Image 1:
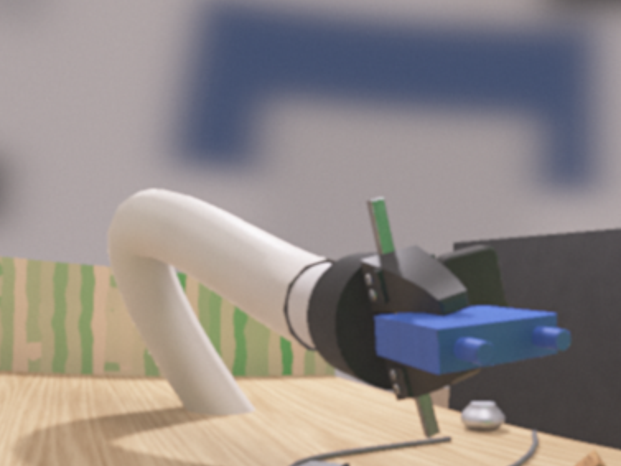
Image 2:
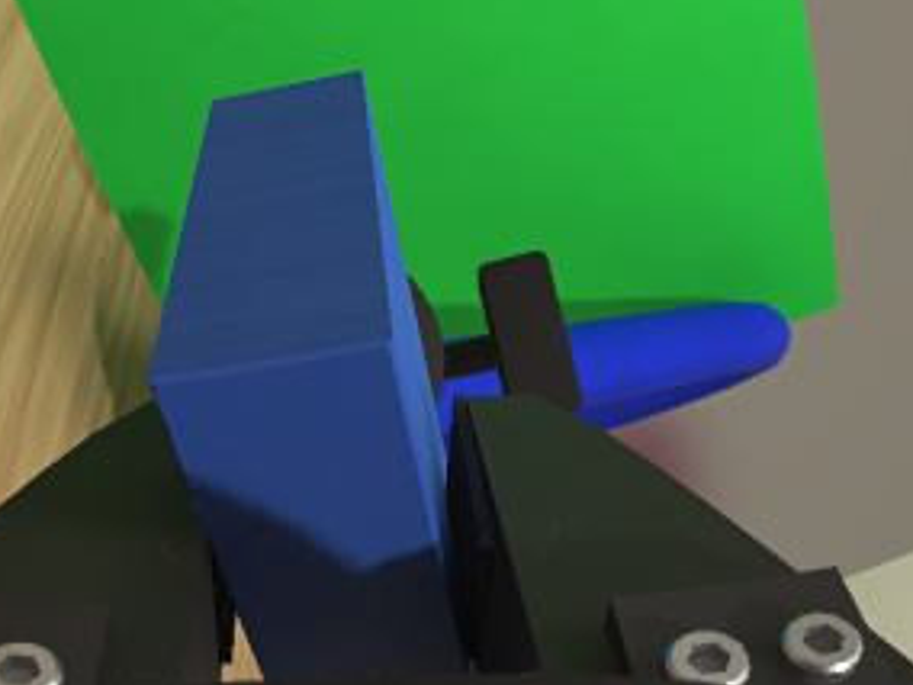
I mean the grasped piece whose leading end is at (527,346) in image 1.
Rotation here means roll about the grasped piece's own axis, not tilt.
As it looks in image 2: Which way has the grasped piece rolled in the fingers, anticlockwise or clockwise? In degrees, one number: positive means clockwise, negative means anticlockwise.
-12
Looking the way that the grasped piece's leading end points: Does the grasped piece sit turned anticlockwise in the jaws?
Yes
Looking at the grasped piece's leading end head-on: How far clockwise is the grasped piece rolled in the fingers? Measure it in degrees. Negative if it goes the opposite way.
12
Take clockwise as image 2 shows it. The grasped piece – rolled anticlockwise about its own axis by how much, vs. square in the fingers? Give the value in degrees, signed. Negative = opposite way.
12
